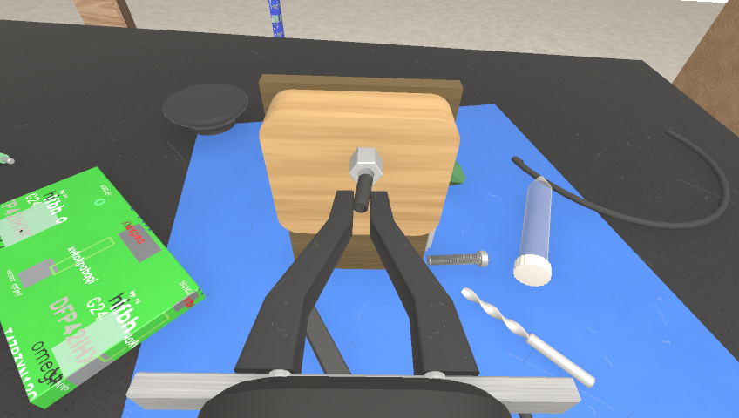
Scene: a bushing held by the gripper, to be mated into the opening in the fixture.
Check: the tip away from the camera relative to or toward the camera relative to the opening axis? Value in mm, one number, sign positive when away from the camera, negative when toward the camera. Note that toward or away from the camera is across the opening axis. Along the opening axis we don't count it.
0.2
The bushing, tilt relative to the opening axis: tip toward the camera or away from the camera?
toward
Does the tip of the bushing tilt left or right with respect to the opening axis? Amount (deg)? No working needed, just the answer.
8° right
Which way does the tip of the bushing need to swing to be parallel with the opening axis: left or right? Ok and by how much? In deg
8° left
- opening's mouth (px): [365, 174]
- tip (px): [365, 179]
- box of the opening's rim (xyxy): [357, 168, 374, 180]
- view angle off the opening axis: 39°
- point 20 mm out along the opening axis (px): [365, 207]
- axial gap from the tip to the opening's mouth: 2.8 mm
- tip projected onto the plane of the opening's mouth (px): [365, 175]
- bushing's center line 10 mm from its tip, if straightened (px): [365, 194]
